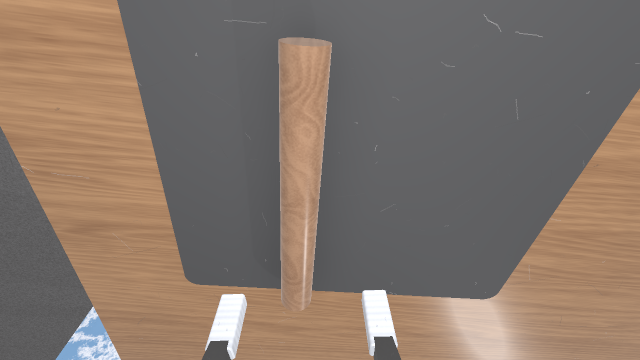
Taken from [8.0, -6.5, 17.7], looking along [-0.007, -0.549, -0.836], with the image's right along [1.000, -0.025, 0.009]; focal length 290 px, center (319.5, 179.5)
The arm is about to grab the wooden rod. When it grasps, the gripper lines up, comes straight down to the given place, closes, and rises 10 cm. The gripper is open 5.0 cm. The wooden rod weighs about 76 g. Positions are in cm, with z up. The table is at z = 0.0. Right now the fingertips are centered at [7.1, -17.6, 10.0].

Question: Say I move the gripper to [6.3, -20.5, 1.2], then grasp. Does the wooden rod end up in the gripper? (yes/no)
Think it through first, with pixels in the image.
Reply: Open fingertips: [266, 216] and [333, 214]
Their height above the table: 1.2 cm
Way in: clear.
The fingers overlap it by 1.6 cm from their tips.
Width at the pads: 2.7 cm
Once gripped, the pads press on it about 5° from head-on.
Weight: about 76 g
Center of mass: [299, 205], 1.1 cm horizontally from the middle of where it's gripped
The pads can hold that.
Answer: yes

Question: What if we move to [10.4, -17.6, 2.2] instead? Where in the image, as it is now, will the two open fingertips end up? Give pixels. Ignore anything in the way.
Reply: [320, 191] and [396, 189]

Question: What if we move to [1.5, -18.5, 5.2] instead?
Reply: [170, 237] and [254, 235]

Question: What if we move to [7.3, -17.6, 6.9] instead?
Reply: [261, 245] and [357, 242]

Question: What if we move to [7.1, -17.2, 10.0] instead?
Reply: [244, 293] and [362, 289]

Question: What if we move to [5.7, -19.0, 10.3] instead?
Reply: [218, 324] and [329, 321]

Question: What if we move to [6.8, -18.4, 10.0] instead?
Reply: [242, 309] and [353, 306]

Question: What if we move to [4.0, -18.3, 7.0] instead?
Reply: [201, 257] and [295, 254]

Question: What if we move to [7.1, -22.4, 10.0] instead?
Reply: [261, 354] and [356, 351]
